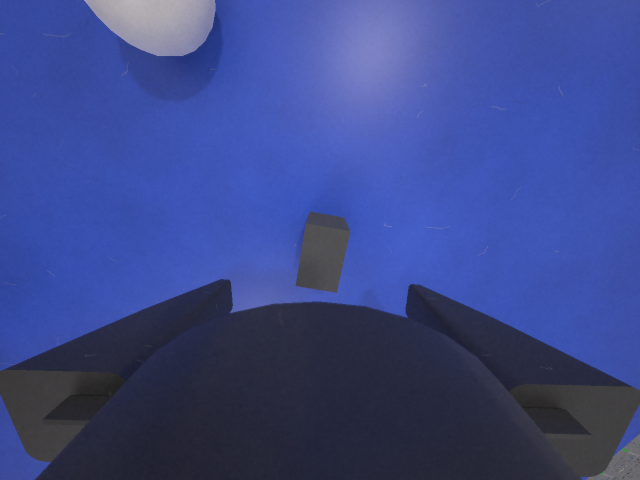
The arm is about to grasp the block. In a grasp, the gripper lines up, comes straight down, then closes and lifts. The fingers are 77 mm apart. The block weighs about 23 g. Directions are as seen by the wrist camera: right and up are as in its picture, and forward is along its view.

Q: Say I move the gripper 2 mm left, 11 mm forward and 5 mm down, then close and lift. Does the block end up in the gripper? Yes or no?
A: No

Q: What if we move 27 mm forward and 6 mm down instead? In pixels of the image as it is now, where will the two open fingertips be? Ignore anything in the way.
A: (249, 294) and (389, 297)

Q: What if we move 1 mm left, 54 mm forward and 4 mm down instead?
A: (259, 282) and (375, 285)

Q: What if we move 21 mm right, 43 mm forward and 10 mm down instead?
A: (291, 295) and (416, 298)
